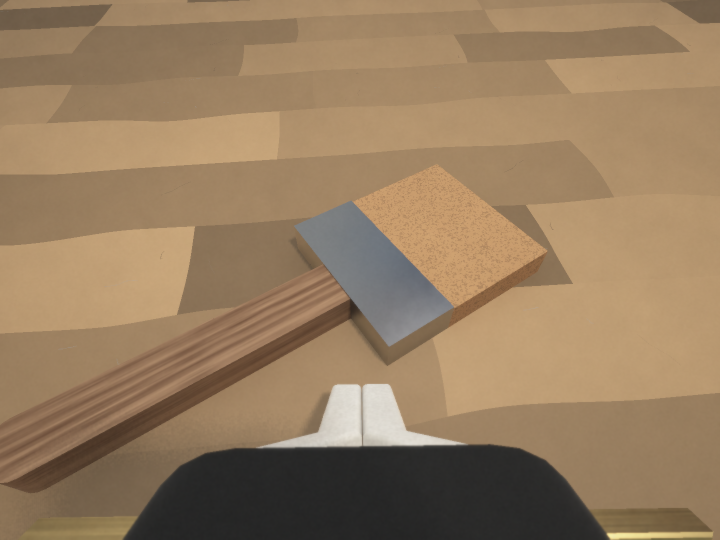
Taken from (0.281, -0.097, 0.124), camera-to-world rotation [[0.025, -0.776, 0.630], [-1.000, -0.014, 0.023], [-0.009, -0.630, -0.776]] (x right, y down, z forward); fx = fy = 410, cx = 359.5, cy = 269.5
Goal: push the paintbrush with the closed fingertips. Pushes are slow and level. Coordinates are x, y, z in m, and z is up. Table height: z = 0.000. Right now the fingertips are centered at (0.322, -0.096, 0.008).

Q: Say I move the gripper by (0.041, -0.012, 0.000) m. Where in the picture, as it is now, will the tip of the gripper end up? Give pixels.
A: (400, 295)

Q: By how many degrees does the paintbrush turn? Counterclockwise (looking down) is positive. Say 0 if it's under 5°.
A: 13
